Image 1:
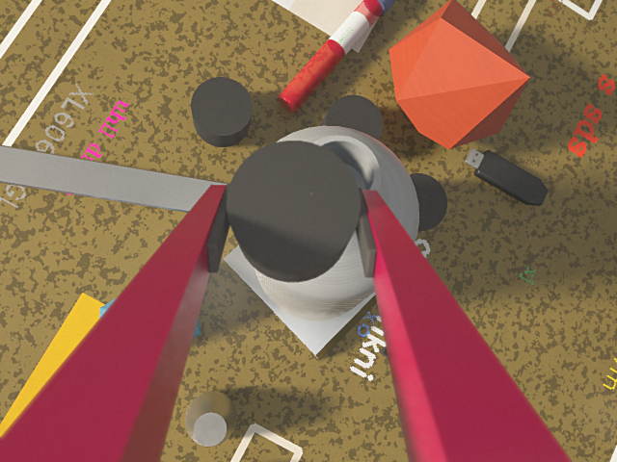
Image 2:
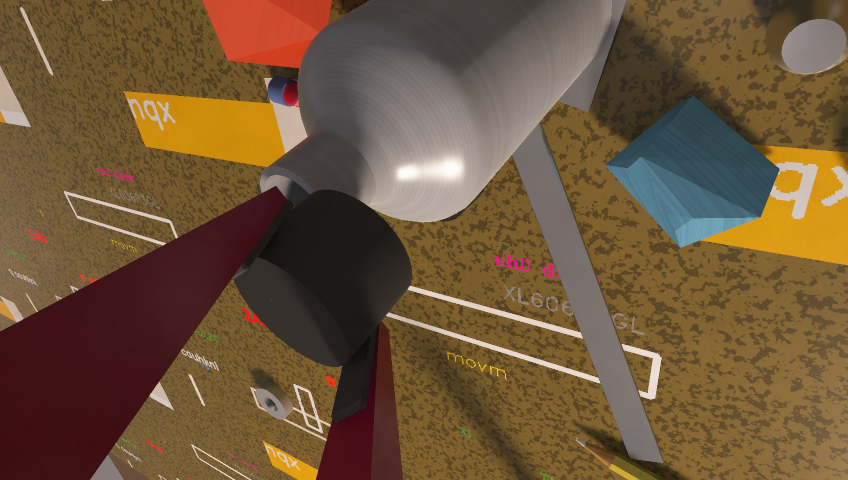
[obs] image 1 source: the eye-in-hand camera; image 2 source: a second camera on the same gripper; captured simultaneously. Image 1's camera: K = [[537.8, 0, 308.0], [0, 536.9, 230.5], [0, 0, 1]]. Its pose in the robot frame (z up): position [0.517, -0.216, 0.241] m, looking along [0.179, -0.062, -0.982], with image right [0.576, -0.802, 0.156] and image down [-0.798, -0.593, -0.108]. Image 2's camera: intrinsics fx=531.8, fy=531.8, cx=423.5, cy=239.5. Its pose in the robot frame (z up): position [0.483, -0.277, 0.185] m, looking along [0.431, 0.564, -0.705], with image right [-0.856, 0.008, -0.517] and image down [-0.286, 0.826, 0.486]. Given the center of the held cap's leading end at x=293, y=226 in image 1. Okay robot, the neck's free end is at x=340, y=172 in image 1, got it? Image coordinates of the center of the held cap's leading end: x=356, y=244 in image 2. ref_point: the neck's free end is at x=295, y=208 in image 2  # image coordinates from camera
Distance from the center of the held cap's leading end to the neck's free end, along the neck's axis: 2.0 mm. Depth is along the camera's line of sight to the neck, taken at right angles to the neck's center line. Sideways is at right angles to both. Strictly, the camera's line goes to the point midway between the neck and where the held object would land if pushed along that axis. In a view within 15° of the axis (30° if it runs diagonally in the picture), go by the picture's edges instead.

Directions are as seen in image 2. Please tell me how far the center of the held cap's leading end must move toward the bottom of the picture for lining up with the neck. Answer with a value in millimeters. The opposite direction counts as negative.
-13.3

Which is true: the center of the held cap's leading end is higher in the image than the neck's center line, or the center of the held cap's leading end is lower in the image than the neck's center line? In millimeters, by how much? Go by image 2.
lower, 13.3 mm

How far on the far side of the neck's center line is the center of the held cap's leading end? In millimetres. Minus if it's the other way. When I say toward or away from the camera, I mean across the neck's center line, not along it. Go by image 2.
-11.3

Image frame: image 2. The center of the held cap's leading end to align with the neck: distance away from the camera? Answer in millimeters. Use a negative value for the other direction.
11.3

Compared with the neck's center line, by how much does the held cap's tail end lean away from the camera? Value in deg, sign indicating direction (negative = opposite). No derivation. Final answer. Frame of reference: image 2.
0
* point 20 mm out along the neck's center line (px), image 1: x=349, y=138
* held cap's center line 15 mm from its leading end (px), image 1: x=293, y=208
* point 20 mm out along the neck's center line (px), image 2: x=221, y=271
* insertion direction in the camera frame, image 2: [0.53, -0.61, 0.58]
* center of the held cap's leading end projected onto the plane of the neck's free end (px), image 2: x=363, y=238
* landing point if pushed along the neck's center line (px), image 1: x=292, y=228
